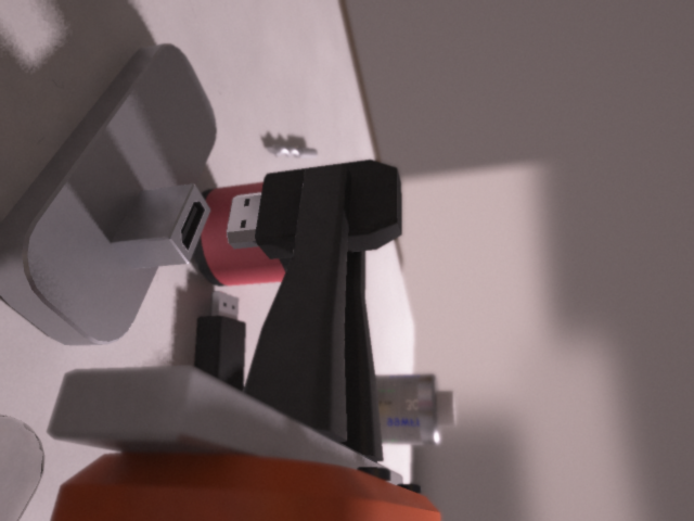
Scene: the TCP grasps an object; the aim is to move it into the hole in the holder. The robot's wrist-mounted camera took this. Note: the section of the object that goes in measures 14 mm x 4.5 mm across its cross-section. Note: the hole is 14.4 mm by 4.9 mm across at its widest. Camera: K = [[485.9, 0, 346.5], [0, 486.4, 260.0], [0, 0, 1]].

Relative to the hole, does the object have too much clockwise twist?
No.
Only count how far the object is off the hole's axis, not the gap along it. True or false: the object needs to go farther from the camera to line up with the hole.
False
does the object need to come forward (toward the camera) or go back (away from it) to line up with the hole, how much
forward, 2 mm
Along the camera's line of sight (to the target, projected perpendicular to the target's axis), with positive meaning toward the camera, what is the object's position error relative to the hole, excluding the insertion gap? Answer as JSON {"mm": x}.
{"mm": -2}
